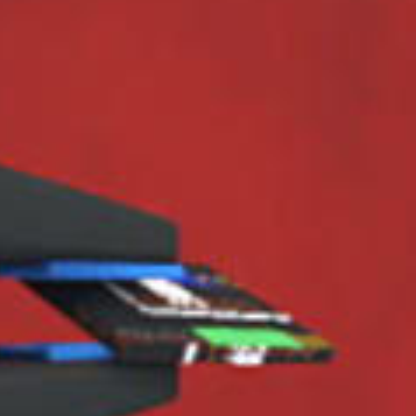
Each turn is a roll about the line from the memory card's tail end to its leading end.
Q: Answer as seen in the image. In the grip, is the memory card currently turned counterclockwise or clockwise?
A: clockwise
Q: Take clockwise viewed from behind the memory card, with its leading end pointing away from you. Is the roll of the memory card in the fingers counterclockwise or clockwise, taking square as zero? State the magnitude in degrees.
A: clockwise, 25°
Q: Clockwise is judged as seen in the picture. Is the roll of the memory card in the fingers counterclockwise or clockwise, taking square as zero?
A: clockwise
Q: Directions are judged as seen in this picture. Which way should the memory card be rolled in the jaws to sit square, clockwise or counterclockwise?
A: counterclockwise
